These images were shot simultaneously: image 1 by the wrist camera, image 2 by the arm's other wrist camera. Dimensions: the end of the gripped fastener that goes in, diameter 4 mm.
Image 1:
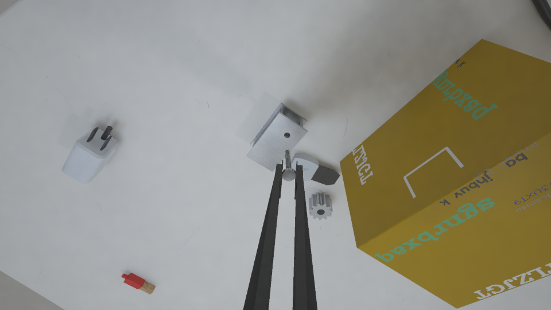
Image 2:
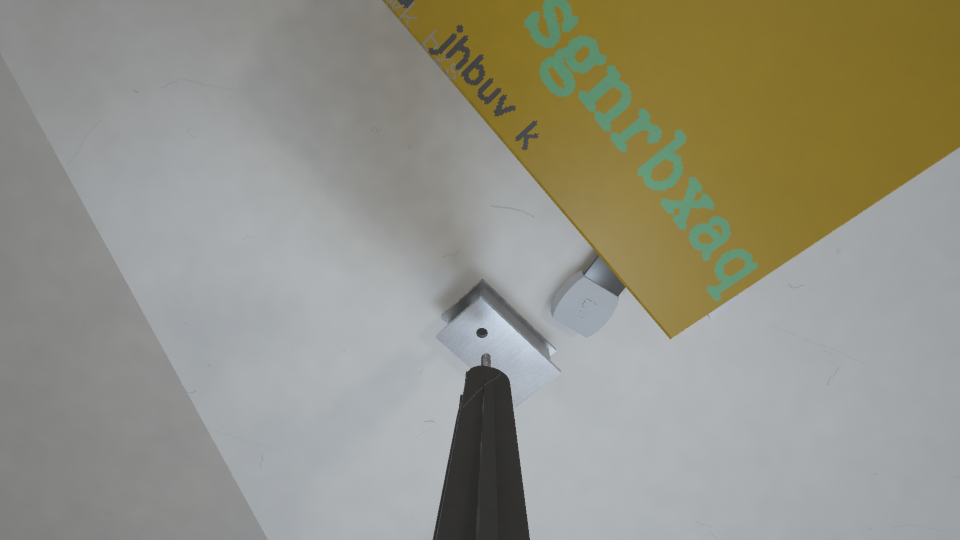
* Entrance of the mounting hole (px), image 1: (287, 135)
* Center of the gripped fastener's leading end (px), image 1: (287, 151)
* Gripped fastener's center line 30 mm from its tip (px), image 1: (289, 175)
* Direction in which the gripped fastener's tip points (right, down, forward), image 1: [0.01, -0.57, 0.82]
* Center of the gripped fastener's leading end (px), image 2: (486, 357)
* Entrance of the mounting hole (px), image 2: (481, 333)
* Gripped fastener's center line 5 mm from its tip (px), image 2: (486, 363)
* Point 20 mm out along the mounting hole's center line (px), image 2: (480, 357)
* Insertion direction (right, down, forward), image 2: [0.04, -0.38, 0.92]
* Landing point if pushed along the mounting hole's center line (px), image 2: (487, 331)
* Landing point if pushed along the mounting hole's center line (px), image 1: (288, 137)

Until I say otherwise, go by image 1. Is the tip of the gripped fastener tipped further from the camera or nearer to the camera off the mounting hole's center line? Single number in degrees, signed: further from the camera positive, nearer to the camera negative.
0

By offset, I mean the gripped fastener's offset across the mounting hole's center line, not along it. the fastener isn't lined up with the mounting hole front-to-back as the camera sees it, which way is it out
back, away from the camera

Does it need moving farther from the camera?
No.

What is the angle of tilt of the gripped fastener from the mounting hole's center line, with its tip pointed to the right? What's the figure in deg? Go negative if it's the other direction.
-5

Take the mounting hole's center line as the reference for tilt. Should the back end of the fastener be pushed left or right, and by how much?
Left, 5°

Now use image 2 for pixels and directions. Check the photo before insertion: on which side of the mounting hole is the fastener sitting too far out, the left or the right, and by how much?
The right, 2 mm

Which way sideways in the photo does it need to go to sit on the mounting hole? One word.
left
